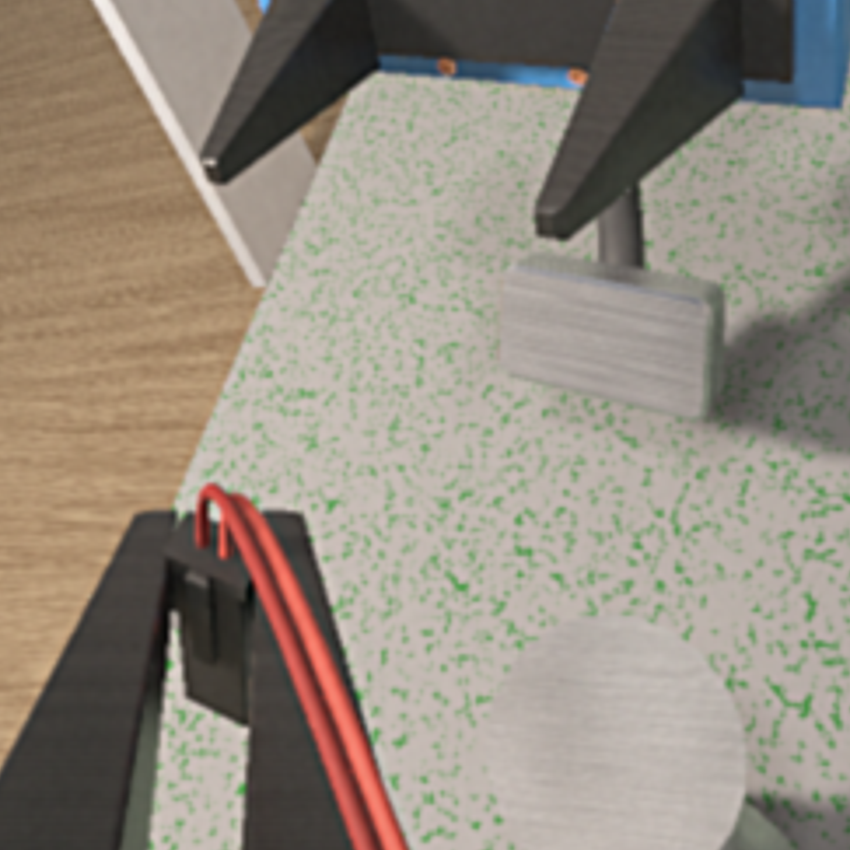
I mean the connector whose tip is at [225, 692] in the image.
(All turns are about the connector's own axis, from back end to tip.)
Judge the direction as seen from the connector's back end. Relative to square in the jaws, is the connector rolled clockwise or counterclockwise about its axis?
clockwise

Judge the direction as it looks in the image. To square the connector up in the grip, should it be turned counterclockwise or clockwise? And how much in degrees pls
counterclockwise, 24°
